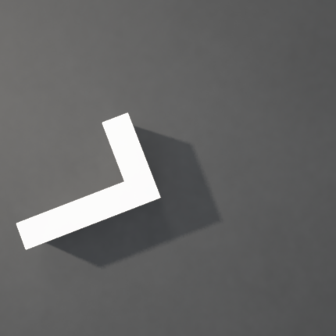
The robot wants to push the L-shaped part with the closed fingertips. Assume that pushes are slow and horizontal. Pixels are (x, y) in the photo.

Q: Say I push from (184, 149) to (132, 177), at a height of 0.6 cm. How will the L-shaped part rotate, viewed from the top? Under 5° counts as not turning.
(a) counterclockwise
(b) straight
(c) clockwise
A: b
